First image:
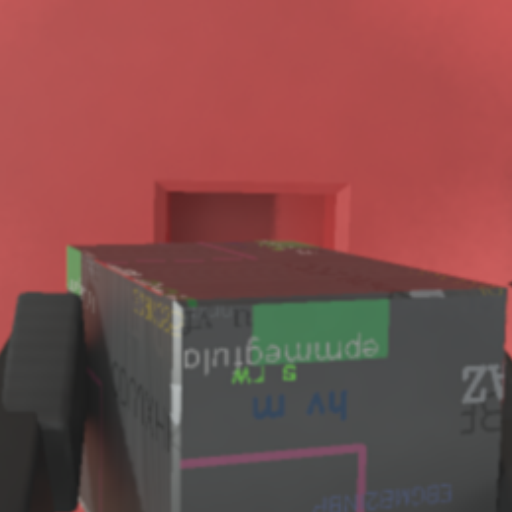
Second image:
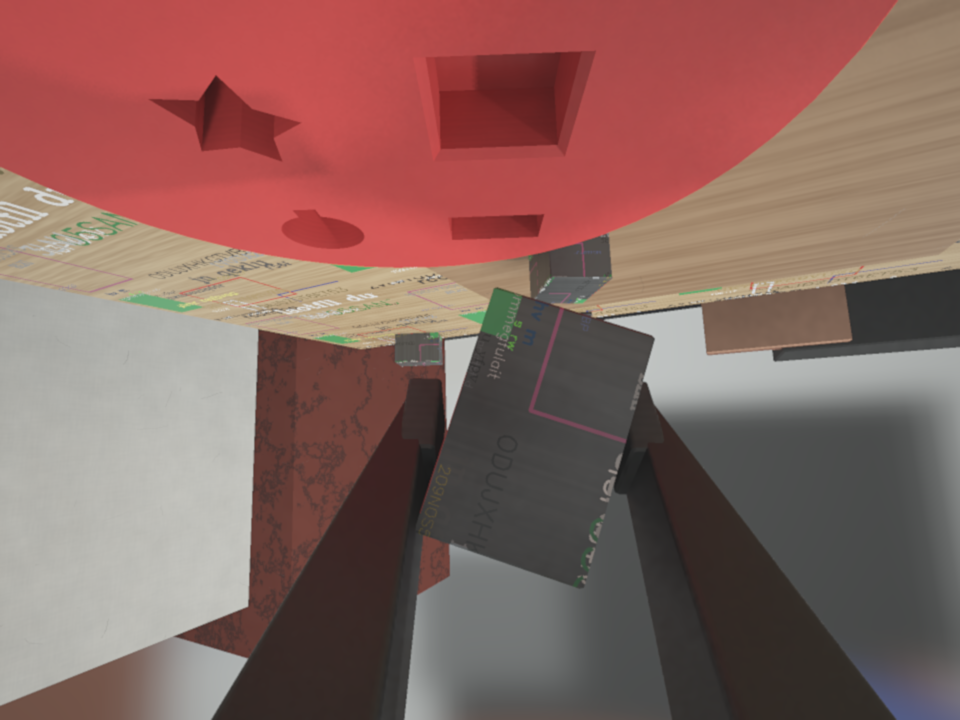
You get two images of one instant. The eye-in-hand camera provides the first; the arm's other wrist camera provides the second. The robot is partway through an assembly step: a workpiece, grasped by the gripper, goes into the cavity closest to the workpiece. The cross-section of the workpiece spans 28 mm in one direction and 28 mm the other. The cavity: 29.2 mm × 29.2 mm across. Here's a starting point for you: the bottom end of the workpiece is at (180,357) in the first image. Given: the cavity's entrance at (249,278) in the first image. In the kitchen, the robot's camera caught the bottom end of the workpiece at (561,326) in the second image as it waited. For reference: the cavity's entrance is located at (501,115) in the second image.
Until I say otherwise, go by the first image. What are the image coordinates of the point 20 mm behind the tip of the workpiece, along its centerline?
(241,400)
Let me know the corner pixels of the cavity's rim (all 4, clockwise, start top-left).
(165,191), (338,194), (331,363), (163,358)
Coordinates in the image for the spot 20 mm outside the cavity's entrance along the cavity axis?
(254,299)
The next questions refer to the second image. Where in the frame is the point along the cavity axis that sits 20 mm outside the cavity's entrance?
(505,202)
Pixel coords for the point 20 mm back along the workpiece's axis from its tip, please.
(531,423)
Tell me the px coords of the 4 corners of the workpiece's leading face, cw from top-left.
(497,287), (652,335), (609,355), (494,319)
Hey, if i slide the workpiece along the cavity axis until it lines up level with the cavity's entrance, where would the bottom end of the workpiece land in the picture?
(548,106)
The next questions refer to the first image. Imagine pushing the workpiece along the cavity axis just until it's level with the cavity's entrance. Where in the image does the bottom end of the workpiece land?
(191,289)
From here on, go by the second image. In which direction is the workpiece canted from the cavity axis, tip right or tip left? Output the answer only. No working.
Right
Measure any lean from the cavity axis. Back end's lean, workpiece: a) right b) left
b
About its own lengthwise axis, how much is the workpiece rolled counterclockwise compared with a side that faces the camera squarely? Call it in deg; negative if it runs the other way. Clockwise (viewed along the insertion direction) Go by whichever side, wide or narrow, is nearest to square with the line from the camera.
-5.4
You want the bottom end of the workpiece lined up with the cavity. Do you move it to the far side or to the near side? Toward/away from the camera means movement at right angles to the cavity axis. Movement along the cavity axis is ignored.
Far side
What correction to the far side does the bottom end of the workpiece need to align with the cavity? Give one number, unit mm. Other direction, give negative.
1.1
